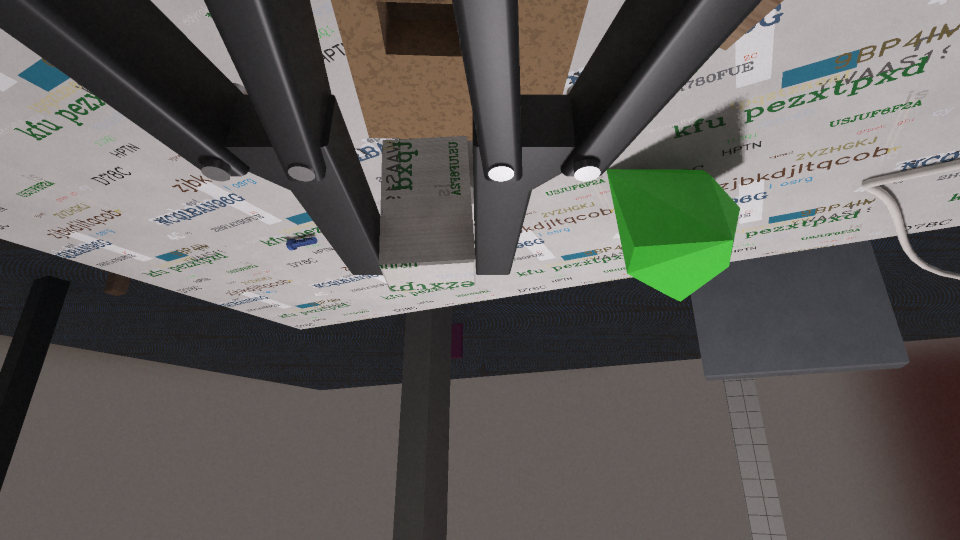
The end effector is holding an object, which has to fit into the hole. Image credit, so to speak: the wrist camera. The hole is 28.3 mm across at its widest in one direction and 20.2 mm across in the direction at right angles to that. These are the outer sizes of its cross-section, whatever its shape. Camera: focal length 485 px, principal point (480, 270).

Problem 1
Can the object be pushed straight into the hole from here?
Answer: Not yet. Swing the object's rear end 3° left and 5° to the far side, pivoting on its leading end. Twist it 2° clockwise, as seen from its rear end. Move the object 2.5 mm left and 6.6 mm to the near side. Then push it straight in.
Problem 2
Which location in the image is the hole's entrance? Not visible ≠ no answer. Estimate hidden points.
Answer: (425, 31)
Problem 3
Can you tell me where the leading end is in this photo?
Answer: (427, 154)
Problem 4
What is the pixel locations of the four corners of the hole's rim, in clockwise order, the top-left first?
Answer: (376, 1), (470, 4), (469, 56), (385, 54)
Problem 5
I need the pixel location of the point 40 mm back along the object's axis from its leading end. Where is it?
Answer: (430, 274)
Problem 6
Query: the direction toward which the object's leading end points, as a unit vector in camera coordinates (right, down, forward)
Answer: [-0.07, -0.90, 0.44]
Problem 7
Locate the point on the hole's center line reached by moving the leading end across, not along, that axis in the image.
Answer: (419, 140)
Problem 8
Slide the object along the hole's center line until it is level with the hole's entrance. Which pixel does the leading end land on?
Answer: (432, 48)
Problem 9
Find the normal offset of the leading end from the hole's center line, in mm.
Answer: 7.1 mm
